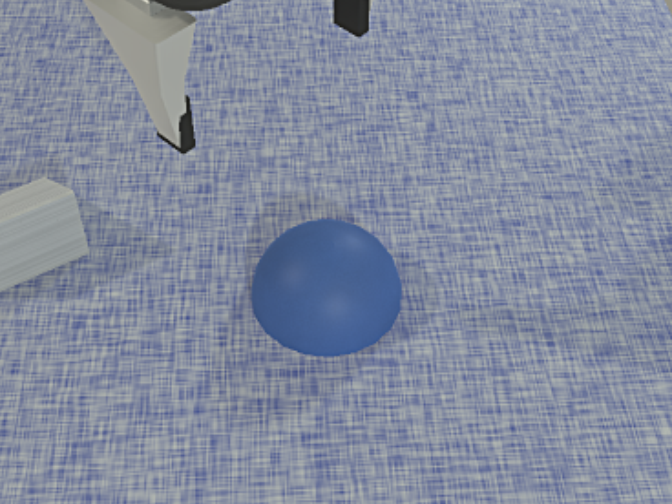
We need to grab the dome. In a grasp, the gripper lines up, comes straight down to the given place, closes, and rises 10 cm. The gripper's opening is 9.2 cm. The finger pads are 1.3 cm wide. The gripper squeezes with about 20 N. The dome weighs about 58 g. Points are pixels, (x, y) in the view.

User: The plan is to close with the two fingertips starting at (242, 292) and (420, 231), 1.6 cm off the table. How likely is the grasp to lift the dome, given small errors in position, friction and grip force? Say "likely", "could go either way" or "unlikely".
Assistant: could go either way
